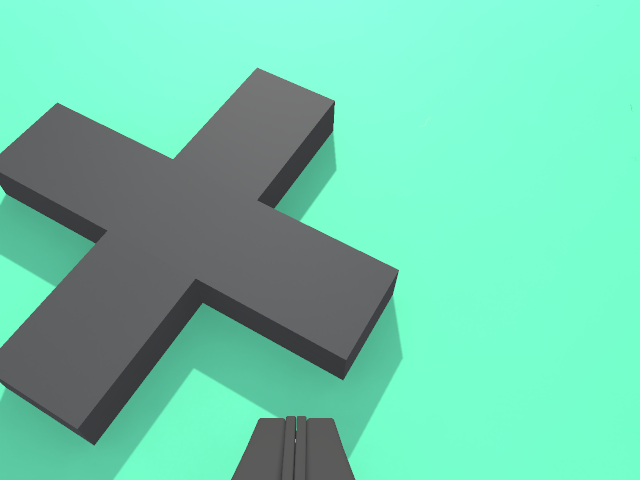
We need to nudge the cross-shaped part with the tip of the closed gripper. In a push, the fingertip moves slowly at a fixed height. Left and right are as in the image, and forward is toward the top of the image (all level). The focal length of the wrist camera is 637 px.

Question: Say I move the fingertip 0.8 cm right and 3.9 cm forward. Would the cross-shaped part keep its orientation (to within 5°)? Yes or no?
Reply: No

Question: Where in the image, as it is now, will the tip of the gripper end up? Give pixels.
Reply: (331, 293)

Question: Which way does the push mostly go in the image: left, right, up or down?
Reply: up

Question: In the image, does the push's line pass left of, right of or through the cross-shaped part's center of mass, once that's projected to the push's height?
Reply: Right of it
